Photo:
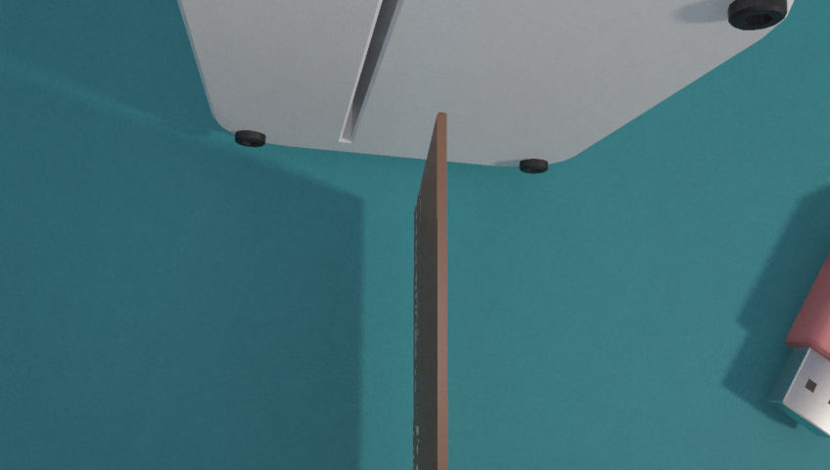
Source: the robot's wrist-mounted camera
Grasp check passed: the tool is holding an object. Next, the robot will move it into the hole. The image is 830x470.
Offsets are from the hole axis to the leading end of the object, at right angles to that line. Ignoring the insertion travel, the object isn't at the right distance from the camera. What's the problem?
It's too far from the camera.
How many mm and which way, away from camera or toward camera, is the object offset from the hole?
4.9 mm away from the camera.
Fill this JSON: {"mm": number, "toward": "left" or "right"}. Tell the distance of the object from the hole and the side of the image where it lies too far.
{"mm": 8.6, "toward": "right"}
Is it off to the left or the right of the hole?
right
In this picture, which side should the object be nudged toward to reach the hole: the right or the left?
It should be nudged toward the left.
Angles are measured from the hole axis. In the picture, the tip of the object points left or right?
left
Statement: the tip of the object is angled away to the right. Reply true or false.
false
